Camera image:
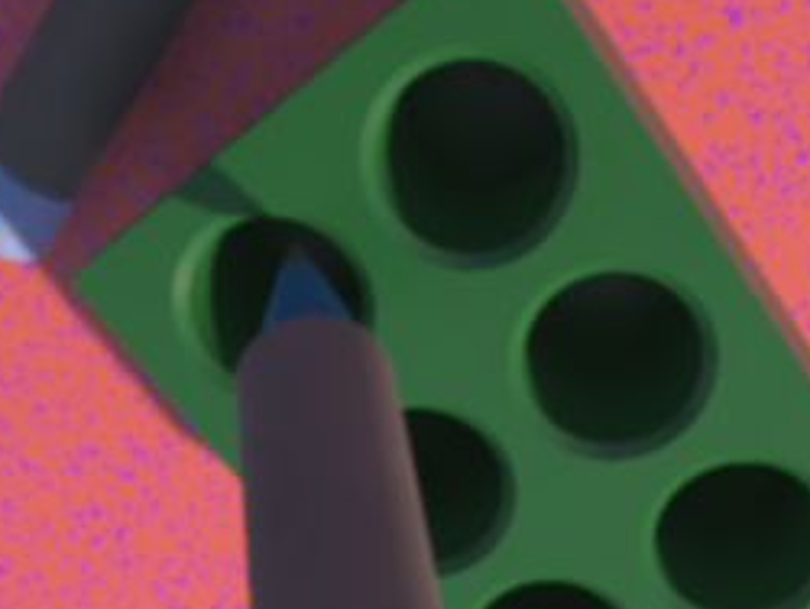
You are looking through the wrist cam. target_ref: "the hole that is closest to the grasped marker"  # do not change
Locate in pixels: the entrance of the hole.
(273, 309)
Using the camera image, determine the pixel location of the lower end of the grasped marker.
(296, 249)
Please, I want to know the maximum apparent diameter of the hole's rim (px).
183 px
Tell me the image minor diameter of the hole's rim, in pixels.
169 px
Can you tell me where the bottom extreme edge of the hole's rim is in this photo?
(276, 395)
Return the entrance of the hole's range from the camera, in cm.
19.3 cm
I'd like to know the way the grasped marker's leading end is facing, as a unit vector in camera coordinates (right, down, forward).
[-0.11, -0.68, 0.73]
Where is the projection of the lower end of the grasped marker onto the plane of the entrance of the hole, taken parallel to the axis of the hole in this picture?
(299, 245)
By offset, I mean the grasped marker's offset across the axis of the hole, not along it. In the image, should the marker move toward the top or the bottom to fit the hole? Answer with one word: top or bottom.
bottom
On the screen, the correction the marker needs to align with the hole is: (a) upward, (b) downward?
(b) downward
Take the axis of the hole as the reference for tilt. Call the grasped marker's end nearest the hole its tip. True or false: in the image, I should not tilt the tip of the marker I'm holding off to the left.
True
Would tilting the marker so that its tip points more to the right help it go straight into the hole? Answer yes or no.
yes
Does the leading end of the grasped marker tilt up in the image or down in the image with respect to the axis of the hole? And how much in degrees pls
Up, 14.1°
